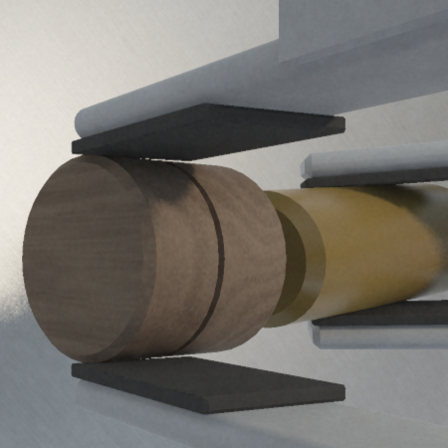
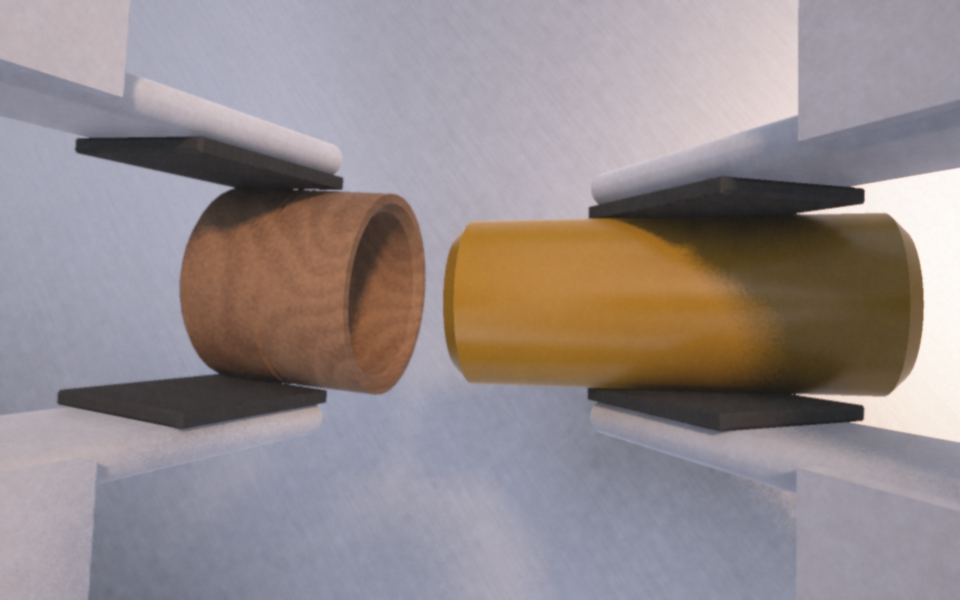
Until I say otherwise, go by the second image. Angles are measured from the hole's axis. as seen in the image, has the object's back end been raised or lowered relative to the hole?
it's been raised.

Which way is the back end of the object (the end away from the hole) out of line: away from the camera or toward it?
Away from the camera

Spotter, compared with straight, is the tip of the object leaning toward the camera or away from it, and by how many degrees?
Toward the camera, 3°
